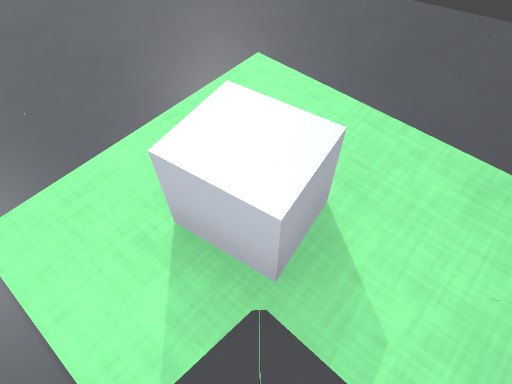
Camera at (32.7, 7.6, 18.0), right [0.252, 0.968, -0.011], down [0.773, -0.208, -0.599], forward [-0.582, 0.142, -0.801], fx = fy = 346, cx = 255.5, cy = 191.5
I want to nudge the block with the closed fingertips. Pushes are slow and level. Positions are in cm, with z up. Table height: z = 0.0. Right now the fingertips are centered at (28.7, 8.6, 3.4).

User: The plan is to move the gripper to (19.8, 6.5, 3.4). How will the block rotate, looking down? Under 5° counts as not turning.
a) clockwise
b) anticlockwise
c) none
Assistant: a

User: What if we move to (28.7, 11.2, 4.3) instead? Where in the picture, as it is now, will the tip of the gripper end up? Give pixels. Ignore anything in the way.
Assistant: (322, 301)

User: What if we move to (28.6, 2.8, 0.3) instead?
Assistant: (135, 376)

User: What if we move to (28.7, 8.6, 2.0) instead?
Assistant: (259, 334)
